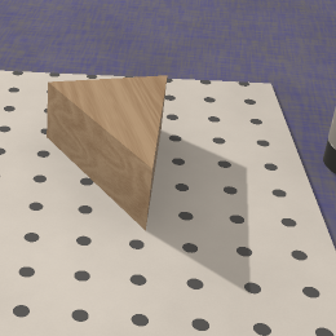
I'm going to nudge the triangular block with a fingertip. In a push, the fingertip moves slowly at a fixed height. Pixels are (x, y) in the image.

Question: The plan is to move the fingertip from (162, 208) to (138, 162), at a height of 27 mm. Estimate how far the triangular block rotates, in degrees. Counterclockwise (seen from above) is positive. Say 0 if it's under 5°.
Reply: 0
